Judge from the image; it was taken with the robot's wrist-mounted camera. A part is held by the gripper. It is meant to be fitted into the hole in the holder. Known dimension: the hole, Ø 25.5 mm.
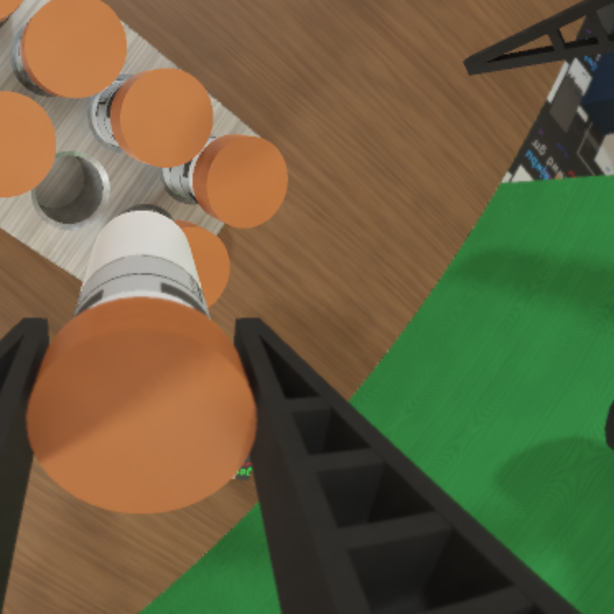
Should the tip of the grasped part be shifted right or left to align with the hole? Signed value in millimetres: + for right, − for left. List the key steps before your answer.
Tip at (141, 257), hole at (71, 191)
Gap along the axis ≈ 70.6 mm
Pushed straight in, it lands at (80, 207)
Its miss has a component of 9.3 px right
Scale that way ≈ 2.67 px/mm
Offset = 9.3 / 2.67 = 3.5 mm
Final answer: -3.5
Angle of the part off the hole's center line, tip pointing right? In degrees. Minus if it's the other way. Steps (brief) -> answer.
Tip at (141, 257)
50 mm back along its center line: (141, 341)
If it were straight, that would be at (231, 328)
The difference has a component of 84.7 px left
At about 5.34 px/mm, that's 84.7 / 5.34 = 15.9 mm
Its back end leans asin(15.9 / 50) = 19° that way, so its tip points right
Final answer: 19
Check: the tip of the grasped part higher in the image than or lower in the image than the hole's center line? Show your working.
Tip at (141, 257), hole at (71, 191)
Gap along the axis ≈ 70.6 mm
Pushed straight in, it lands at (80, 207)
Its miss has a component of 16.7 px toward the bottom of the picture
Scale that way ≈ 2.69 px/mm
Offset = 16.7 / 2.69 = 6.2 mm
Final answer: Lower
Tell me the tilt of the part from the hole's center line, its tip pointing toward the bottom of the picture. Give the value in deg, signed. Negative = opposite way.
-1
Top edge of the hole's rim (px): (70, 156)
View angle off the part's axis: 17 degrees
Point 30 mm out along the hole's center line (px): (90, 205)
